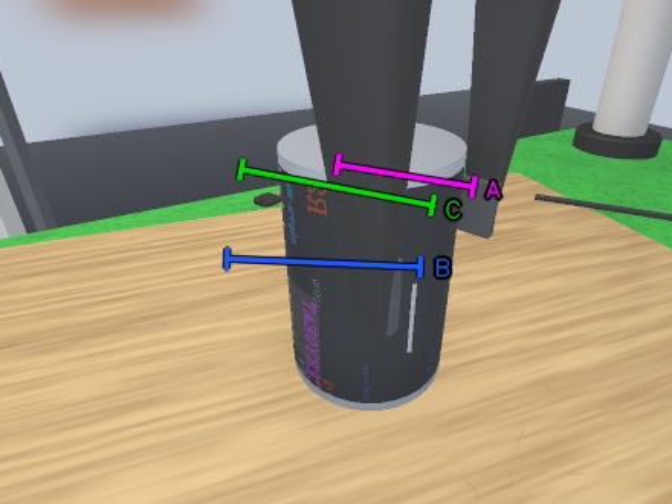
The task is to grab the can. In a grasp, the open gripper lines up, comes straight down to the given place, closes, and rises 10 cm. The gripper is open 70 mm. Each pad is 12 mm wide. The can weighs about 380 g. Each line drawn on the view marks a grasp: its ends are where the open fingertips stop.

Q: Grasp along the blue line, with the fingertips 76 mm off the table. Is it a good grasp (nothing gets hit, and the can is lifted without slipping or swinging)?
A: No.
